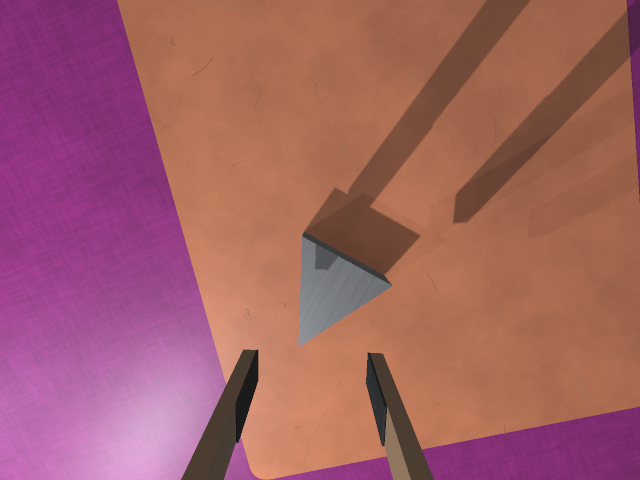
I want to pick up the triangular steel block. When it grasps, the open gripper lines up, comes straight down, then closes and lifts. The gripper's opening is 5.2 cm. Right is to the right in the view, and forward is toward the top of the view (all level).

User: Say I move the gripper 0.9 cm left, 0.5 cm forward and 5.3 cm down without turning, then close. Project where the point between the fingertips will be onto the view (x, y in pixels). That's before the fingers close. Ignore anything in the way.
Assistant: [299, 314]

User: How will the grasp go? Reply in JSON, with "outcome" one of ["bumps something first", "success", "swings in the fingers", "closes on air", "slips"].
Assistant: {"outcome": "bumps something first"}

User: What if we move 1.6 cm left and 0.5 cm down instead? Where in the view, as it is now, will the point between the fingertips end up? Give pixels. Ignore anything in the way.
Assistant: [281, 360]

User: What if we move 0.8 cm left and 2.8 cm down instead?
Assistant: [300, 339]
